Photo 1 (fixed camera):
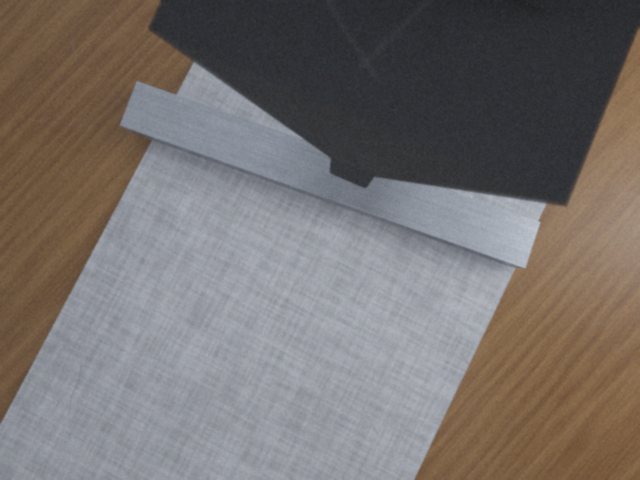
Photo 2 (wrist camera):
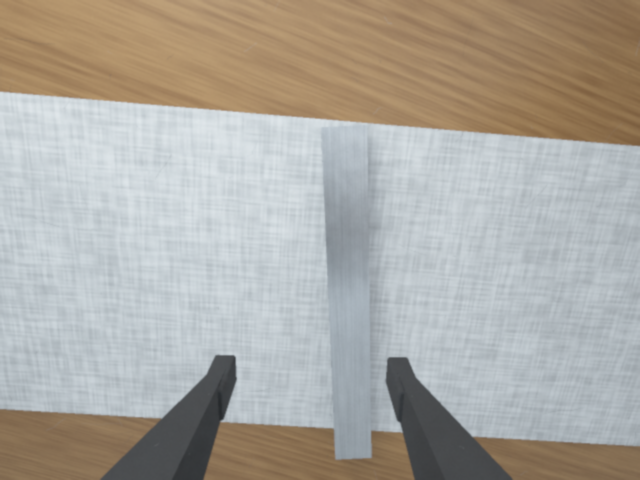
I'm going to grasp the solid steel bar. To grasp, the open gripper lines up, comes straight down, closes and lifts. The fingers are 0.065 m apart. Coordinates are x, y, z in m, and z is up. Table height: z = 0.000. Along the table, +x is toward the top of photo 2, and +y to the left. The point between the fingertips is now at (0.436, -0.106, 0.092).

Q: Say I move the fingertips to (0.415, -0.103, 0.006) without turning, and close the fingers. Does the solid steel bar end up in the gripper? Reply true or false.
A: false

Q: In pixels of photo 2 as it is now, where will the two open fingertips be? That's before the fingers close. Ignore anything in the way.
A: (261, 319) and (357, 321)

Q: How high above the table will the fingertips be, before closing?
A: 0.006 m

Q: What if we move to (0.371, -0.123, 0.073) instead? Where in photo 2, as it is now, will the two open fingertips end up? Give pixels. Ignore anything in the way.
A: (283, 454) and (405, 455)

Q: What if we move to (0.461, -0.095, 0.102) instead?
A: (199, 328) and (365, 330)

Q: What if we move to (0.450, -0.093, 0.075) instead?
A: (215, 320) and (353, 321)

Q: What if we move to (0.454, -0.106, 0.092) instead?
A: (234, 331) and (388, 333)

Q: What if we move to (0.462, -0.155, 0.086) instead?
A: (349, 307) and (498, 309)

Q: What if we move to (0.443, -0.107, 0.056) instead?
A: (252, 316) and (376, 317)

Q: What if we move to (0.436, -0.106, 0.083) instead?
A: (241, 357) and (382, 358)
